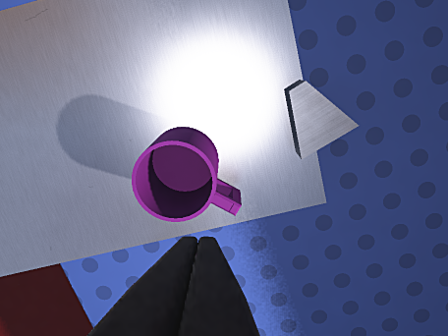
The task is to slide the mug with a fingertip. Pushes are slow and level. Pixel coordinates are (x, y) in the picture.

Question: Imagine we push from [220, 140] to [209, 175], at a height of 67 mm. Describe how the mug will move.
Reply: It slides, and turns clockwise by about 20° (seen from above).
